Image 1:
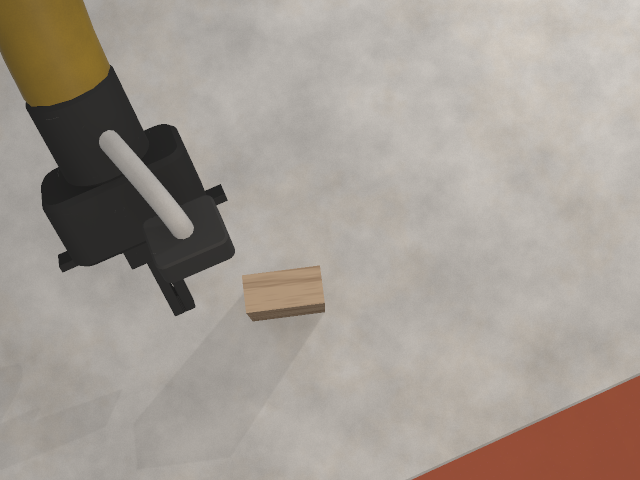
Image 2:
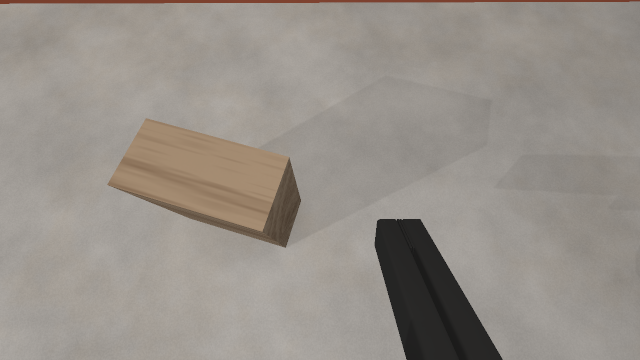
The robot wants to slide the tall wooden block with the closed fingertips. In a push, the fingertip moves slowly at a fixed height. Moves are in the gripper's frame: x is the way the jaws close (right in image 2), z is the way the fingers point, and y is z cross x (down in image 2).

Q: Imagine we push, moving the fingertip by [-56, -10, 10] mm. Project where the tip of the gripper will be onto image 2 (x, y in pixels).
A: [256, 200]

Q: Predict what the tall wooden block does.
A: It slides along with almost no turn.

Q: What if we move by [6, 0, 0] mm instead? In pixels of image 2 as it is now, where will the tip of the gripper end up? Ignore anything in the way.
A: [412, 232]

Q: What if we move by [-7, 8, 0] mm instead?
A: [377, 248]

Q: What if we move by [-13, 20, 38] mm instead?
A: [350, 218]

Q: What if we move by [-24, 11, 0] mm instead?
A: [336, 254]
